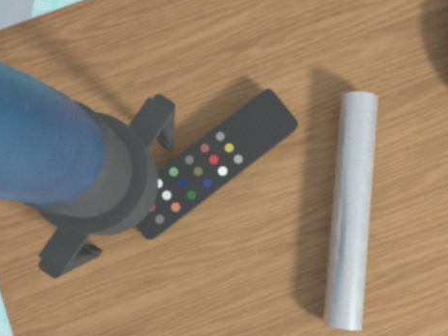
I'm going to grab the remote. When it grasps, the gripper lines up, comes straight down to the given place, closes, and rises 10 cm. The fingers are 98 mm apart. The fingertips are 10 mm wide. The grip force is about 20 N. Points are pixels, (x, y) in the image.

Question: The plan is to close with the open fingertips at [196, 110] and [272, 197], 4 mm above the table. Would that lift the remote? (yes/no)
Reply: yes
